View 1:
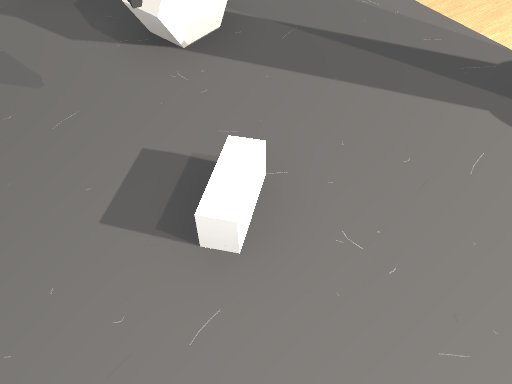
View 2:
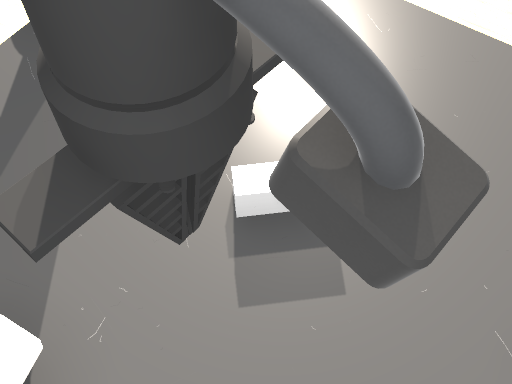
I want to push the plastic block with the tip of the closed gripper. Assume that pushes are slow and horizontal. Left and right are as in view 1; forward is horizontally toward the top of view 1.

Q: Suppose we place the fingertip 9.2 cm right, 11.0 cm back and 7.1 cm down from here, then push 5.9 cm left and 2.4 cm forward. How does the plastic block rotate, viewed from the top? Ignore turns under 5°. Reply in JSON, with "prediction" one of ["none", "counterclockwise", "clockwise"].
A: {"prediction": "clockwise"}
